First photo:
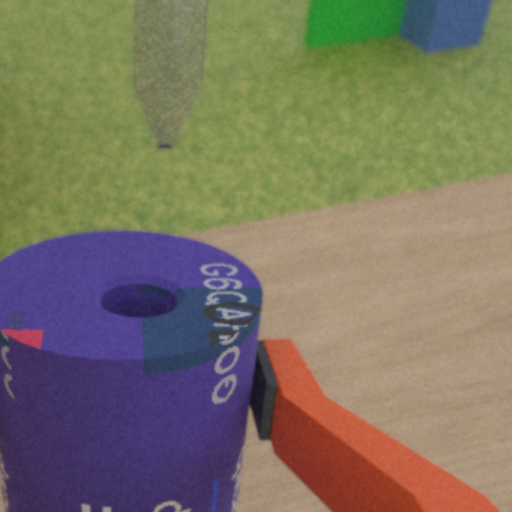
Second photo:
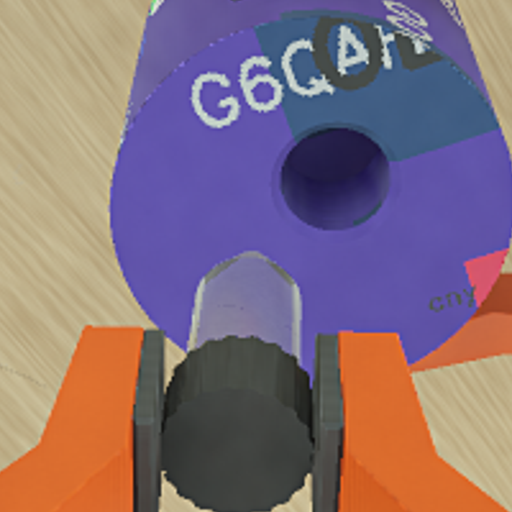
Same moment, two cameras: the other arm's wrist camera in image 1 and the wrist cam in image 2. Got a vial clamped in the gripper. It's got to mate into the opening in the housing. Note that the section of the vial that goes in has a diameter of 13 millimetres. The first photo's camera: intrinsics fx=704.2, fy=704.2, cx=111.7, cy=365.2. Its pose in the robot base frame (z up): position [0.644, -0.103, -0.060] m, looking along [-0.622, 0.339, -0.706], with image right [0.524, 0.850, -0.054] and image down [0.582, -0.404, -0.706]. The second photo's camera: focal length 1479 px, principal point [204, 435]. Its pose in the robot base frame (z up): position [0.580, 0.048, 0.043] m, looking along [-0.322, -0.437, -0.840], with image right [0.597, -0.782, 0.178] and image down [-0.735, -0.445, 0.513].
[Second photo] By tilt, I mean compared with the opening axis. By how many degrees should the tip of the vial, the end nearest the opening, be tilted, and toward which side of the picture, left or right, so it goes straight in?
2° to the left
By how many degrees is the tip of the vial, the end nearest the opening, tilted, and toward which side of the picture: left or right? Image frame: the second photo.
2° to the right
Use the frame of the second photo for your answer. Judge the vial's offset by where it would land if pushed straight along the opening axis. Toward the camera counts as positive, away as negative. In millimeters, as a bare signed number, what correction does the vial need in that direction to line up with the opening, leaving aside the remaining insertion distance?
-1.7
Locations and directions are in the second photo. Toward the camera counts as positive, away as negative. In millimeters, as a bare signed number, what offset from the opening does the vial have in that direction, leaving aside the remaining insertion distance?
1.7
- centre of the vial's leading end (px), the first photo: [165, 146]
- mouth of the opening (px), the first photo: [139, 295]
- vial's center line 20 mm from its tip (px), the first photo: [169, 34]
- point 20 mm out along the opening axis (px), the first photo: [140, 200]
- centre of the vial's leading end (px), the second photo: [251, 261]
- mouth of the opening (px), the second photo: [335, 184]
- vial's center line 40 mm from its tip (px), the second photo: [237, 431]
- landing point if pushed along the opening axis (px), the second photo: [253, 177]
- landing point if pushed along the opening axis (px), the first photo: [160, 272]
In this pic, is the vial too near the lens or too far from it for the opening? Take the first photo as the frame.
Too far
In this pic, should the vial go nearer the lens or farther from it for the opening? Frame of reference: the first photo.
Nearer
